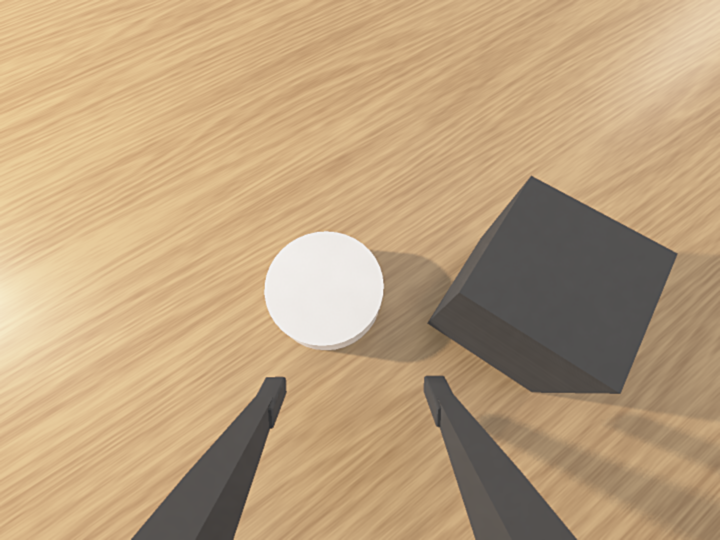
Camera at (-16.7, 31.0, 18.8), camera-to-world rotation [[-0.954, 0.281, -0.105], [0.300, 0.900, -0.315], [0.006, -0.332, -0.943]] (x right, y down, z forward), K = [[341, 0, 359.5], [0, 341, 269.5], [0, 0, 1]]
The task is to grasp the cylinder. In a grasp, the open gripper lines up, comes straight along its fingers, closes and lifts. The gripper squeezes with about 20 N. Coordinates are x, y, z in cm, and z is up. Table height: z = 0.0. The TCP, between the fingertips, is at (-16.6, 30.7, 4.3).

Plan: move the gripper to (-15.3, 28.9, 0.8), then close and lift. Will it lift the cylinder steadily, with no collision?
No

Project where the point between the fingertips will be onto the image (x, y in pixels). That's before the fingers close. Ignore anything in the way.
(320, 357)

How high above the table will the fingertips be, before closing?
0.8 cm

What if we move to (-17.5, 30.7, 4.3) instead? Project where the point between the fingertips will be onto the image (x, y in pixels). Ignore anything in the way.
(376, 377)

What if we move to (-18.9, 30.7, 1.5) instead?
(399, 370)

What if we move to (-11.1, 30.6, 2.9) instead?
(229, 423)
